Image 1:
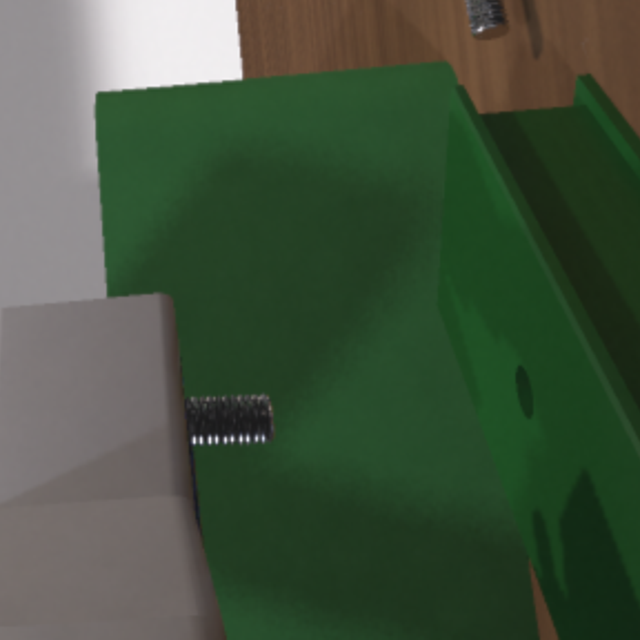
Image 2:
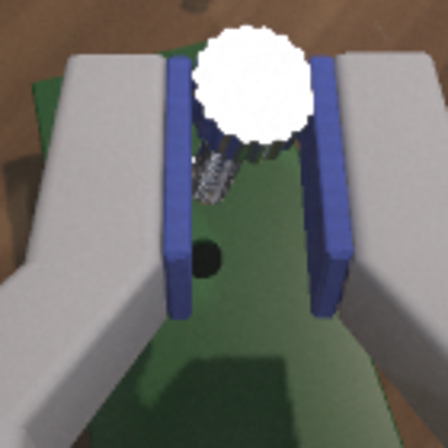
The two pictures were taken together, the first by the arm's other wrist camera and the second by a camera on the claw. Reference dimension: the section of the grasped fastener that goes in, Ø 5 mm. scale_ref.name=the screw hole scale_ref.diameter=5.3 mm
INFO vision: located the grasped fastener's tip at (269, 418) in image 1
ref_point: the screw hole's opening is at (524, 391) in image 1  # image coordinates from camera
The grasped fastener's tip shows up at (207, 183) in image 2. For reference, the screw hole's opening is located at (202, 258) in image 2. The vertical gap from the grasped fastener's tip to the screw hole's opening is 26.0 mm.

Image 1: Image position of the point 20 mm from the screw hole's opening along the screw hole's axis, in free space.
(325, 401)

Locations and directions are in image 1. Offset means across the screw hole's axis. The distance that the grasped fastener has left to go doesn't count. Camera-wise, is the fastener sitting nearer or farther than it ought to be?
nearer

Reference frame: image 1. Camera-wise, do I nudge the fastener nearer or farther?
farther

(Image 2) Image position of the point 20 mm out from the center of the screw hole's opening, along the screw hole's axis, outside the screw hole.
(202, 191)

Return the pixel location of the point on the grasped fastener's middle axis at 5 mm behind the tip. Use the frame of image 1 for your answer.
(221, 420)

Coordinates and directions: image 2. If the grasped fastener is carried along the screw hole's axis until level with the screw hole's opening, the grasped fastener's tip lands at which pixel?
(206, 272)

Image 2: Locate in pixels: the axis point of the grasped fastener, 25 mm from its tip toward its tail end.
(254, 85)

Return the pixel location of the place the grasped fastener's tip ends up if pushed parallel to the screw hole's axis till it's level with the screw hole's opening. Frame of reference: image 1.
(530, 406)

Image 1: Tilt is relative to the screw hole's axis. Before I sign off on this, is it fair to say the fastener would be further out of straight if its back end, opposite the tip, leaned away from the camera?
No

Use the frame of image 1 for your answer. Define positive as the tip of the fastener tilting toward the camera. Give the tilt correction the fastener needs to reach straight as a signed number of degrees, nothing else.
10.8

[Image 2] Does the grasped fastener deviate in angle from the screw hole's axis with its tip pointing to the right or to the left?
Left

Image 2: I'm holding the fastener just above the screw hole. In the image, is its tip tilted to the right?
No
